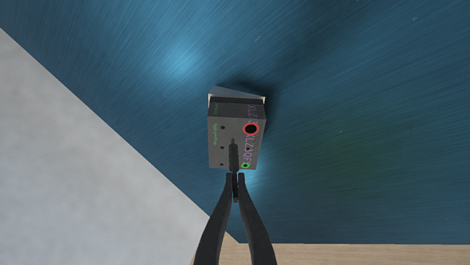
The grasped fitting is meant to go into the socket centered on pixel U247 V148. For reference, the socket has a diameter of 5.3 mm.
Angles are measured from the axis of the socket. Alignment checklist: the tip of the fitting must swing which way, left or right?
right
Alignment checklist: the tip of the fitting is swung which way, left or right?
left
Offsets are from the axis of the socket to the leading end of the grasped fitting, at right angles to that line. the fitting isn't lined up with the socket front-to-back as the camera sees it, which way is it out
forward, toward the camera
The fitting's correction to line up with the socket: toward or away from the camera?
Away
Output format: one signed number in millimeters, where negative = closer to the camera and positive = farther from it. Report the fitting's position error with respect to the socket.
-24.0
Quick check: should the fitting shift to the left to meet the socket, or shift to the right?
It should shift to the right.
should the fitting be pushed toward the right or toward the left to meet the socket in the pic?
toward the right
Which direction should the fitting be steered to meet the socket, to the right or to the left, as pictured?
It should be steered to the right.
